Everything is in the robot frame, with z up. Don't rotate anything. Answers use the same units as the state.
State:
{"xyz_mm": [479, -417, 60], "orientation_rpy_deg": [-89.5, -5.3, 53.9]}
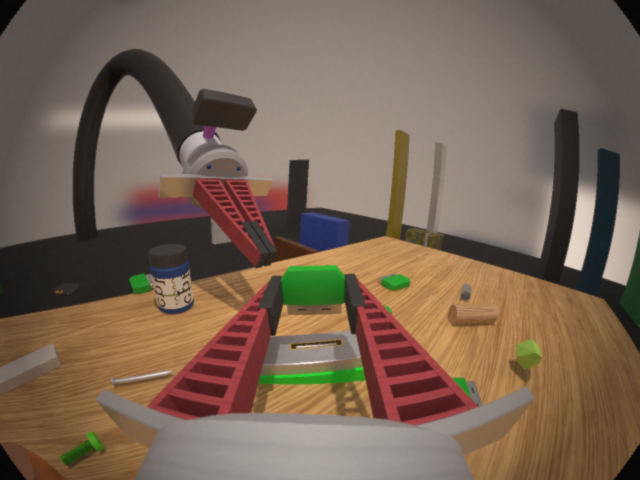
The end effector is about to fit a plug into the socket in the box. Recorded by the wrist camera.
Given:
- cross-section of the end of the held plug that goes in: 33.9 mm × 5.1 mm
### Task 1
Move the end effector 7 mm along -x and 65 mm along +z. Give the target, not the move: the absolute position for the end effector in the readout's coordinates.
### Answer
[472, -417, 125]
